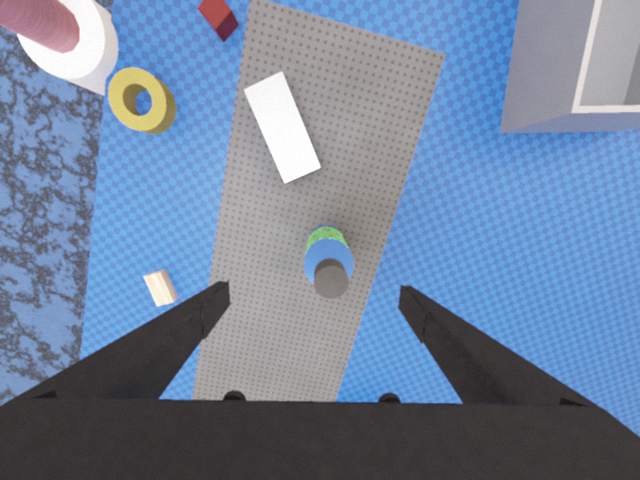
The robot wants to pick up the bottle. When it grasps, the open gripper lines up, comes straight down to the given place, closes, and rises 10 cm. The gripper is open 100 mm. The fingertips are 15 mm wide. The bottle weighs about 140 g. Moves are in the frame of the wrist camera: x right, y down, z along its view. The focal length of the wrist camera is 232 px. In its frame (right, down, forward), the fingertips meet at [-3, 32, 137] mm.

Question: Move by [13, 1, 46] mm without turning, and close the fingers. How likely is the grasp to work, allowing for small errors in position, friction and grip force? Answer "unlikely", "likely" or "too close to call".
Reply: too close to call

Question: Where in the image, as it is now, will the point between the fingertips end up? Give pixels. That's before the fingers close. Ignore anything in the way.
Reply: [332, 281]

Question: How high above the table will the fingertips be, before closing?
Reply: 134 mm

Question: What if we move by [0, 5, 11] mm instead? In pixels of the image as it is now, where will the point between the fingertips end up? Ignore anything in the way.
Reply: [315, 297]

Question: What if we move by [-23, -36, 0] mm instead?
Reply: [276, 233]
